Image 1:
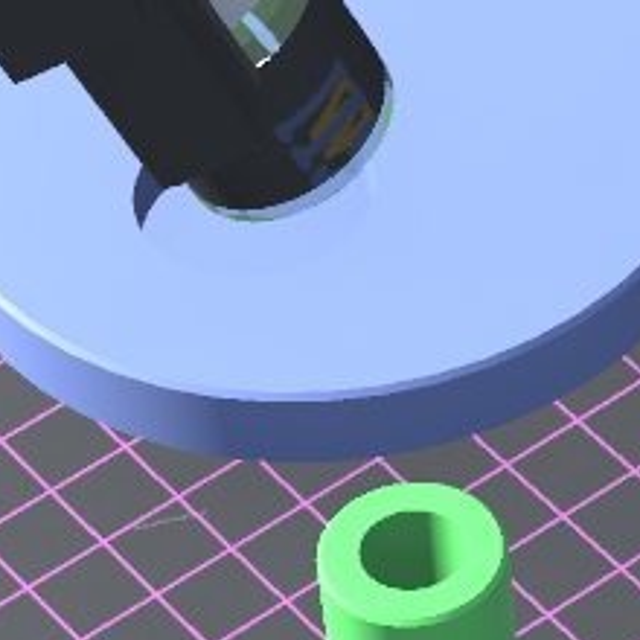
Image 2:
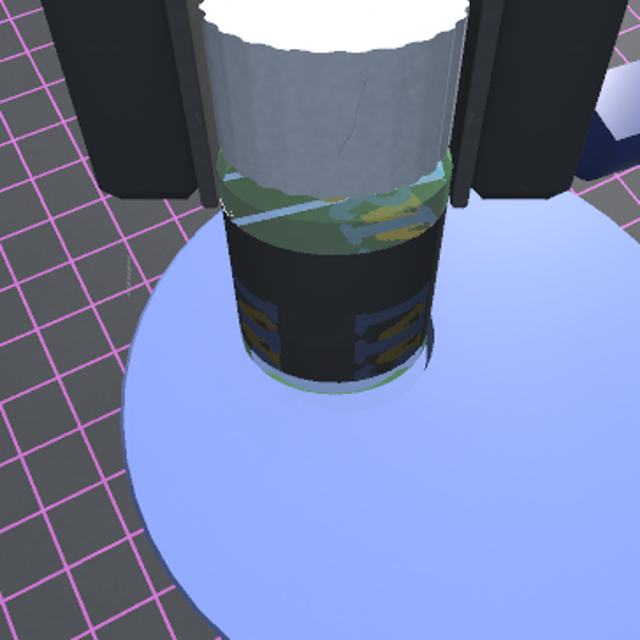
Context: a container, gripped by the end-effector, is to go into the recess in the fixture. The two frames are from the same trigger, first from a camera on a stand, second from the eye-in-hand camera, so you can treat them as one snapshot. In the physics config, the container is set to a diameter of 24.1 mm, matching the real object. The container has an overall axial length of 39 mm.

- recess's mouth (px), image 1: (253, 189)
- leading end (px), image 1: (297, 139)
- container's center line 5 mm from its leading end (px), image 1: (276, 110)
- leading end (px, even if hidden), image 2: (334, 336)
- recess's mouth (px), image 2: (347, 330)
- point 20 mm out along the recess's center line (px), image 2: (356, 252)
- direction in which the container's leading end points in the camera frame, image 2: [0.00, 0.64, 0.77]
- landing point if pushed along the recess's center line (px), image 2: (332, 362)
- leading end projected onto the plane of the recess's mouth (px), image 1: (304, 196)

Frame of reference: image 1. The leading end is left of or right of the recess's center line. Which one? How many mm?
right, 5.2 mm

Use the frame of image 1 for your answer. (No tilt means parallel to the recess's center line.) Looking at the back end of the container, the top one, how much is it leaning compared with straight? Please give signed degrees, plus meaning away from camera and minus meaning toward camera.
-3°

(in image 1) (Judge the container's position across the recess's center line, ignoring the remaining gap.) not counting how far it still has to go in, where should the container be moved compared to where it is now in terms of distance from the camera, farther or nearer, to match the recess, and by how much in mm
farther, 2.0 mm

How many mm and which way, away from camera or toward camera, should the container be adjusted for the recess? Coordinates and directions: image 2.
5.4 mm away from the camera.
